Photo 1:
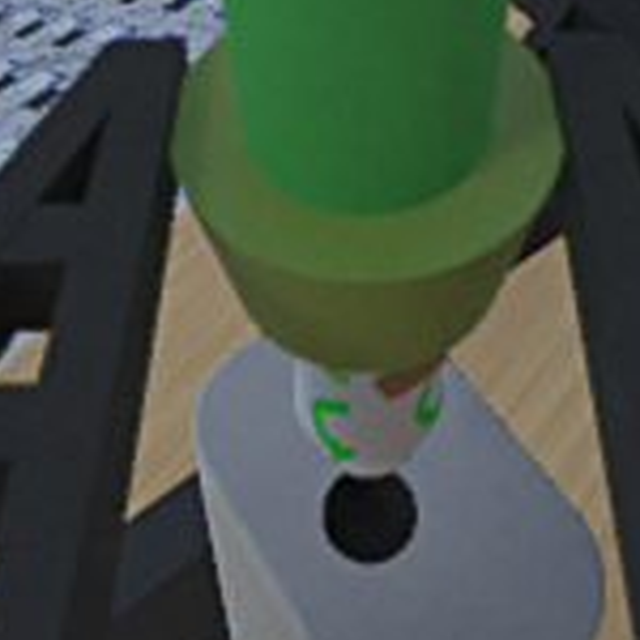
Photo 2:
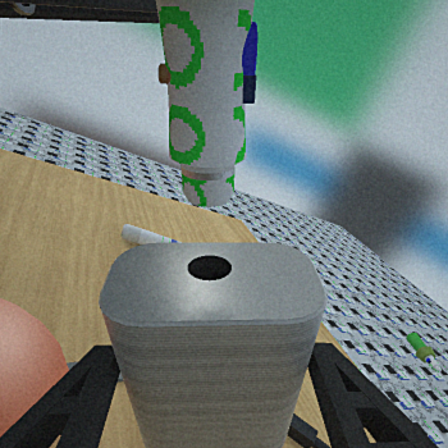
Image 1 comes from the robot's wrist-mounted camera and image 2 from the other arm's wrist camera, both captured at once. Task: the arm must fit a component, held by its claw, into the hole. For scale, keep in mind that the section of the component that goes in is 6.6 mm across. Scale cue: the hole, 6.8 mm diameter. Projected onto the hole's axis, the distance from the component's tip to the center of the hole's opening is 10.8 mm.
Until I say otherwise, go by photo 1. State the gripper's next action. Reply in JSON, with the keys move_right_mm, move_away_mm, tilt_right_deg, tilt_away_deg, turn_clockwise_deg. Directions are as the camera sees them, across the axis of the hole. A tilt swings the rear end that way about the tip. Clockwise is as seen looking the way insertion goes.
{"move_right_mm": 0.0, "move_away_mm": 0.0, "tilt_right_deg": 0, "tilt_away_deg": 0, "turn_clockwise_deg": 0}
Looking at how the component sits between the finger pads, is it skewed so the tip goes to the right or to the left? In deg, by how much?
0 degrees
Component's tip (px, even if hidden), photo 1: [369, 432]
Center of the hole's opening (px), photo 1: [369, 512]
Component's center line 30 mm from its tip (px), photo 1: [366, 104]
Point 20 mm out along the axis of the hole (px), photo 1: [368, 351]
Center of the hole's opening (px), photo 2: [209, 267]
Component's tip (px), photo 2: [208, 198]
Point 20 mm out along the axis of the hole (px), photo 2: [207, 117]
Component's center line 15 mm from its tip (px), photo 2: [206, 50]
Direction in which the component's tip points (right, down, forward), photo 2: [-0.03, 0.75, 0.66]
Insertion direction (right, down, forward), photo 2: [-0.03, 0.75, 0.66]
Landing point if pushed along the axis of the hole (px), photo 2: [209, 267]
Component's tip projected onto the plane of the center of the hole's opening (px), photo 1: [369, 512]
